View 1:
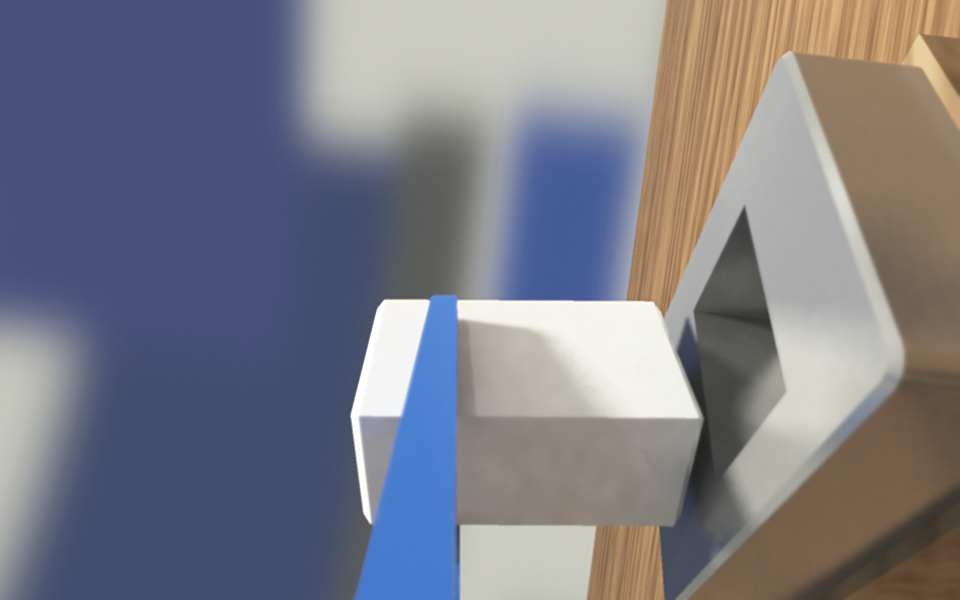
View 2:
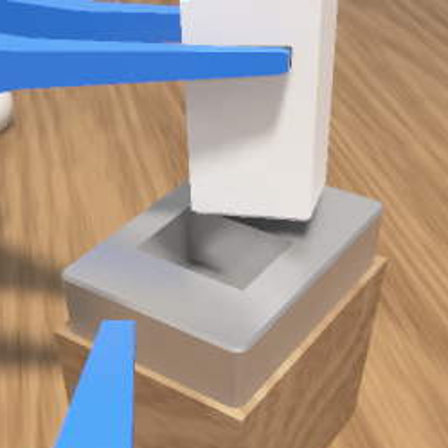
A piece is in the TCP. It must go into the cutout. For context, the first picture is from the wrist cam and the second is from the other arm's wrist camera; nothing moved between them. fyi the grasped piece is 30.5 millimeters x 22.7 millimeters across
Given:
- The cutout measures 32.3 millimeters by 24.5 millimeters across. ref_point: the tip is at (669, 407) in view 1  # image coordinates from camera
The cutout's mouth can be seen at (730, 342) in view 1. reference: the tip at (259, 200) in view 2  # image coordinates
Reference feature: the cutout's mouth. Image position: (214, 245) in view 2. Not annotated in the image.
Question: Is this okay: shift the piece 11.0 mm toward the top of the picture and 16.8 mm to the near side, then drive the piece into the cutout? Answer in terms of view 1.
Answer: Not yet. Tilt the piece's back end 6° toward the top of the picture, pivoting on its tip. Turn it 18° clockwise, as seen from its back end. Then make that move, and push it straight in.
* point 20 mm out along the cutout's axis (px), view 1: (592, 326)
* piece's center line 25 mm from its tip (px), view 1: (520, 406)
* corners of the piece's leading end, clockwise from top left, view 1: (660, 311), (703, 418), (680, 515), (645, 399)
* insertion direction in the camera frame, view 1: [0.99, 0.12, -0.01]
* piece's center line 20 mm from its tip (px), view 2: (260, 122)
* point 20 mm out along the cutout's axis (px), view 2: (215, 171)
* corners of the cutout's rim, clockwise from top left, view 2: (134, 248), (190, 206), (294, 241), (242, 290)
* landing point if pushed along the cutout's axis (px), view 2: (259, 210)
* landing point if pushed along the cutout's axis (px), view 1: (688, 409)
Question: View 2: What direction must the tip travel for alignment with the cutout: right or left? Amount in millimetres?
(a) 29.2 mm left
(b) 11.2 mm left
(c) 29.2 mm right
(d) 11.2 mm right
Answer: b
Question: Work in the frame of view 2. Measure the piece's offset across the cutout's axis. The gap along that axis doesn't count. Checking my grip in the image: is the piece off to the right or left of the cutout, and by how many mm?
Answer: Right, 11.2 mm
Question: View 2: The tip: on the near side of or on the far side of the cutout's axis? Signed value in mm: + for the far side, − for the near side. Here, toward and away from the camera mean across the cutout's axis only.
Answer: 16.7
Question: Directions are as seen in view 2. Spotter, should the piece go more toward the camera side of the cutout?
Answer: Yes
